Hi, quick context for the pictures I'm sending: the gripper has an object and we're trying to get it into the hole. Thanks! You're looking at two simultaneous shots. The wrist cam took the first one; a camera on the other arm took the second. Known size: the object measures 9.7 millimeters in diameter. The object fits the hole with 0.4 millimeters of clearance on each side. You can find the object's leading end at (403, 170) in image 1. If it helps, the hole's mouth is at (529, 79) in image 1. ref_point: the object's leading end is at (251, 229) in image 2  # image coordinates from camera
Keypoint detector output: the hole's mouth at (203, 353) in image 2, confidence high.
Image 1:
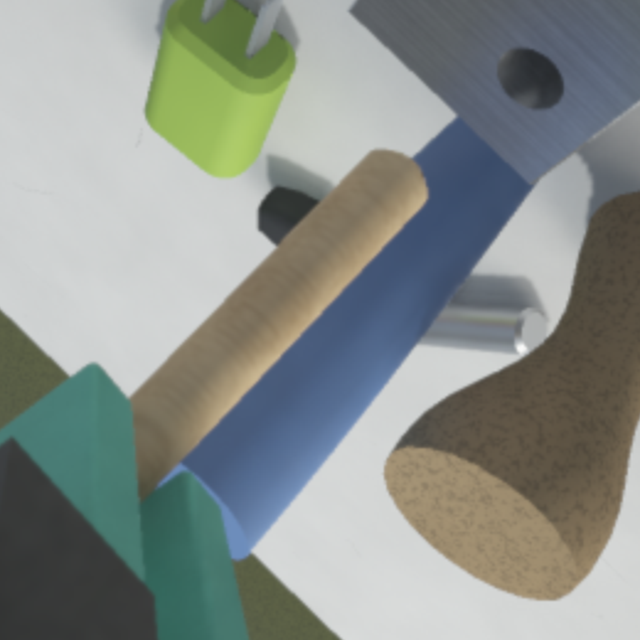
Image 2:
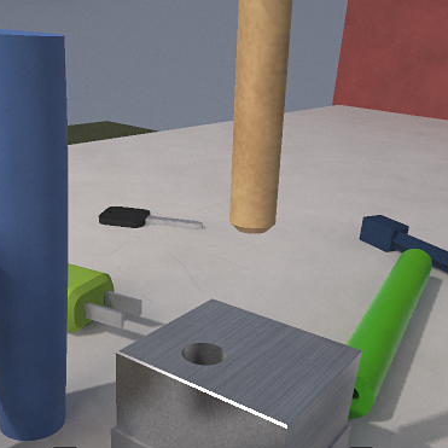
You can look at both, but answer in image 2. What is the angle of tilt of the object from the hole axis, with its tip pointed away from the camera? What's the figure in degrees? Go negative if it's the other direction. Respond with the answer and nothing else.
-2.1

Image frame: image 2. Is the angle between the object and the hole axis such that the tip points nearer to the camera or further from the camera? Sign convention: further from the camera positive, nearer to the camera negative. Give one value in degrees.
-2.1

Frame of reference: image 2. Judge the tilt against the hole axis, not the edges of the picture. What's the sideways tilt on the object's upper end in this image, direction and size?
Left, 2.1°

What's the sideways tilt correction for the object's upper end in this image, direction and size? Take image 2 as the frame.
Right, 2.1°
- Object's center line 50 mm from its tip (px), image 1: (147, 437)
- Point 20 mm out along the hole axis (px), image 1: (451, 165)
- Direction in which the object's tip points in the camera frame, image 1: [0.68, -0.69, 0.26]
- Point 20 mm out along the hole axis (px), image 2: (209, 275)
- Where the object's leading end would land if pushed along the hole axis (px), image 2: (239, 355)
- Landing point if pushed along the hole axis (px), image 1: (533, 30)
